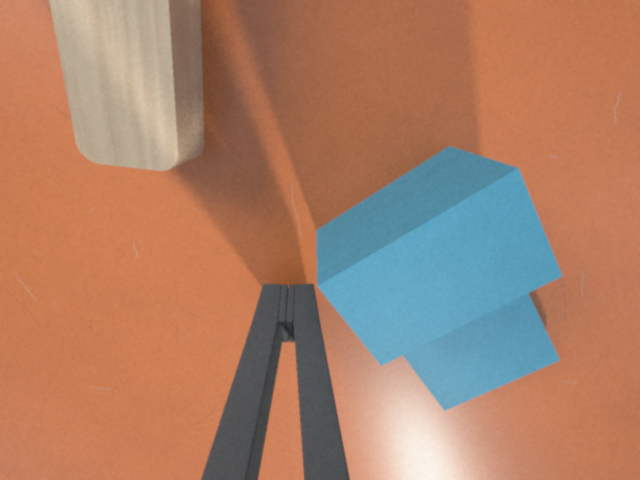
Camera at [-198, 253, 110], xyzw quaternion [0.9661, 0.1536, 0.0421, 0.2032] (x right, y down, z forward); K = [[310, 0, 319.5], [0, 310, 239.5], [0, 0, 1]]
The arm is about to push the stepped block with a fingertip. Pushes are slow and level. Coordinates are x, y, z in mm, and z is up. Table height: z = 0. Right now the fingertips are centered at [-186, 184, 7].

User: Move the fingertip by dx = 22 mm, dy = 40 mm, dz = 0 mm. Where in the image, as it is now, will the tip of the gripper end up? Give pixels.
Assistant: [381, 221]

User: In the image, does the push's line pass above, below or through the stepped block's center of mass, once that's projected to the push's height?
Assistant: Above it

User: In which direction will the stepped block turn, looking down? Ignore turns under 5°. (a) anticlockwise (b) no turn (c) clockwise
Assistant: c
